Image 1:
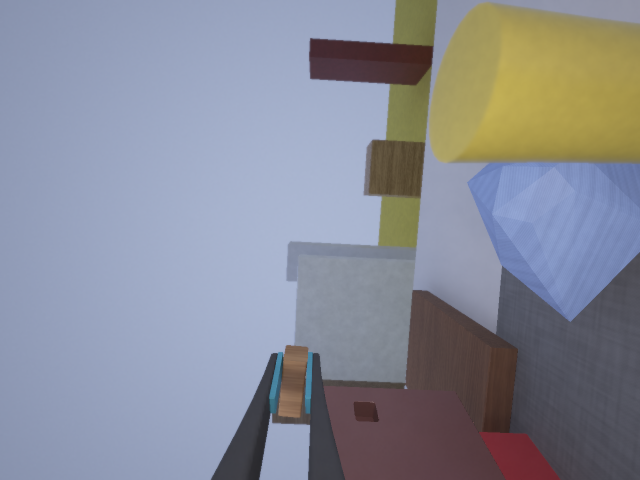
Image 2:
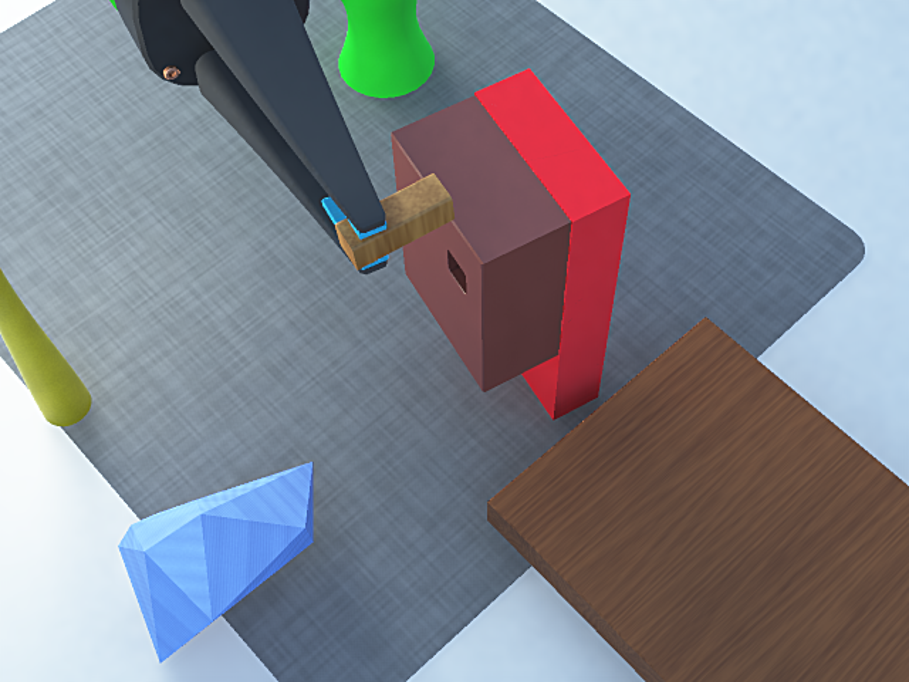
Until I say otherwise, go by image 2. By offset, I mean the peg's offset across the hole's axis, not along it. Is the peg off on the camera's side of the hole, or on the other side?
the camera's side
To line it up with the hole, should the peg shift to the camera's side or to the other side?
the other side
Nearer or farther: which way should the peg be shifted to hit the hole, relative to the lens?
Farther
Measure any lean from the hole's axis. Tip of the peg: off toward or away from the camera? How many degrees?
Toward, 2°
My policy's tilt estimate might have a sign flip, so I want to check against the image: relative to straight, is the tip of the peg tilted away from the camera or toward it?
The tip is tilted toward the camera.
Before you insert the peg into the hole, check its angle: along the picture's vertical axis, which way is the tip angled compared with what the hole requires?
Up
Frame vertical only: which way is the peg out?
Toward the top
